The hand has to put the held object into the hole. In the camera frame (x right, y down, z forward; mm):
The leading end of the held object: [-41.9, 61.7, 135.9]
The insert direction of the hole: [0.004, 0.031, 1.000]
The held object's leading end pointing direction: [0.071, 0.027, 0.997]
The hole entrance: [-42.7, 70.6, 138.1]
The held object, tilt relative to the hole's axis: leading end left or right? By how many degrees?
Right, 4 degrees

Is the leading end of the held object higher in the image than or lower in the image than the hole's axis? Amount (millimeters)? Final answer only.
Higher, 9 mm

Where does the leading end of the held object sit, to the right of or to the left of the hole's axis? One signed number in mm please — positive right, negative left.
1

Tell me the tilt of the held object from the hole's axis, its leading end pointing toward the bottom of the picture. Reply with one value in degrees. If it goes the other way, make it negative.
0
